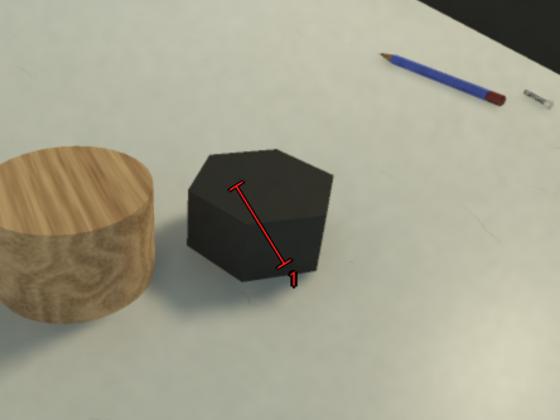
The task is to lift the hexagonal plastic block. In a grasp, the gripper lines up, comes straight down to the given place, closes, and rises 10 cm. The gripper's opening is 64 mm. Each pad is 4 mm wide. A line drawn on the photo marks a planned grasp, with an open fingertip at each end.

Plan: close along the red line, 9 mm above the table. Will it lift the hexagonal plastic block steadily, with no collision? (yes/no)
yes
